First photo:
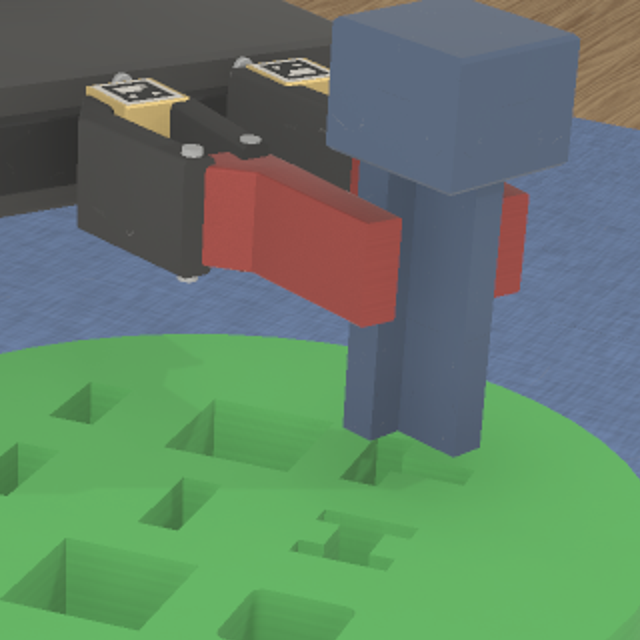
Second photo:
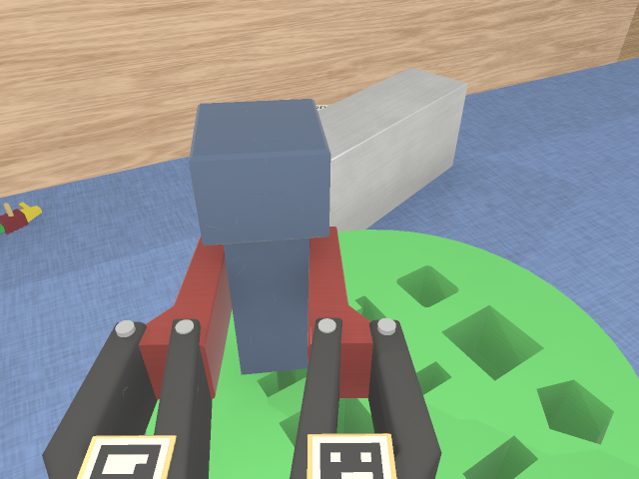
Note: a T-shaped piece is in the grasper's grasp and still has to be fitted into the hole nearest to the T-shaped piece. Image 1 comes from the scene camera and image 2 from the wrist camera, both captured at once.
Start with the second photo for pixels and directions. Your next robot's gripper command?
Twist the T-shaped piece 26° counterclockwise, as seen from its tail end. Move the T-shaped piece 2.1 mm right and 0.5 mm toward the camera. Then guide it straight in.
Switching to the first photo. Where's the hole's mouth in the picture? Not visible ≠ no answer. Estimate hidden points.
(414, 466)
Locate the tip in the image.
(424, 432)
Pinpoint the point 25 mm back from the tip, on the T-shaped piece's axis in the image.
(433, 327)
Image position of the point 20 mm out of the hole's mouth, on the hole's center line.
(419, 383)
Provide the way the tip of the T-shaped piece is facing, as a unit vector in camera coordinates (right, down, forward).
[-0.09, 0.89, 0.45]
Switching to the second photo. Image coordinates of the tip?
(274, 345)
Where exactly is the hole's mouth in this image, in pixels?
(280, 358)
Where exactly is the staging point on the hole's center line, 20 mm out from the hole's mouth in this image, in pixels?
(278, 324)
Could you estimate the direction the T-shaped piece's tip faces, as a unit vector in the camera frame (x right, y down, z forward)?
[0.00, 0.80, 0.60]
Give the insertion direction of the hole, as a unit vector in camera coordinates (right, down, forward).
[0.00, 0.79, 0.62]
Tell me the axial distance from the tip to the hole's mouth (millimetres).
7.9 mm
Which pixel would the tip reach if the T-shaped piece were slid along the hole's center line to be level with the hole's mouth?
(275, 358)
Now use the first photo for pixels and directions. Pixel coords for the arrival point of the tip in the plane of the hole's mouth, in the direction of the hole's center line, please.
(422, 465)
